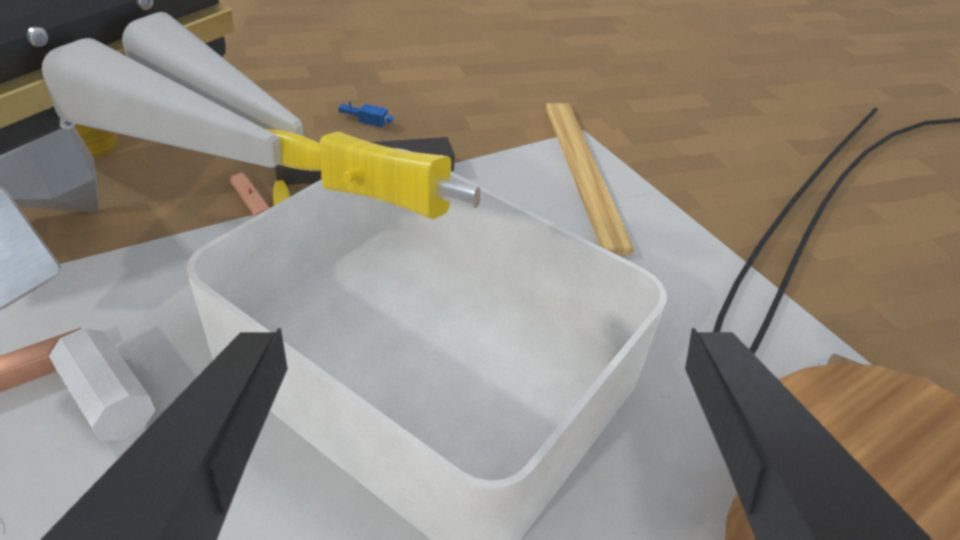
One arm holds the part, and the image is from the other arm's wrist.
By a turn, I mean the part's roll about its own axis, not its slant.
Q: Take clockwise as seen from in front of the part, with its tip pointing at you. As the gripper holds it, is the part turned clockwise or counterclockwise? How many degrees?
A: clockwise, 13.7°
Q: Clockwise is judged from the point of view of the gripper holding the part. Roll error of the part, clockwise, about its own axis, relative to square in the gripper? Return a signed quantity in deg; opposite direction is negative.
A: -13.7
